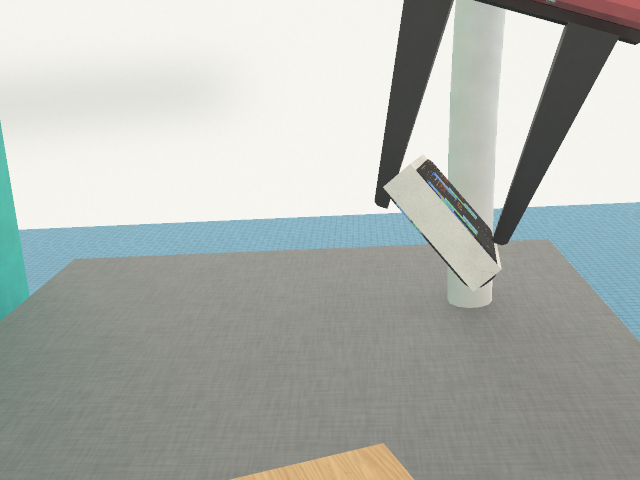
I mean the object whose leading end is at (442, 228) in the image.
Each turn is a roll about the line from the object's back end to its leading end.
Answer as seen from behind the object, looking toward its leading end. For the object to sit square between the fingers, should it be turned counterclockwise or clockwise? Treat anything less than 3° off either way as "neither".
clockwise

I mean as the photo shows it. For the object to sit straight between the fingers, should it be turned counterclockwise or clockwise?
counterclockwise

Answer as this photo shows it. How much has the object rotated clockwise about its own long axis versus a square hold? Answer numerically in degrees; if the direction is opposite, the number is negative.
32

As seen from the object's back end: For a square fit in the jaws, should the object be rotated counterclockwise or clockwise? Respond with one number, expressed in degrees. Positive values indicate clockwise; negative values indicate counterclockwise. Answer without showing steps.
32
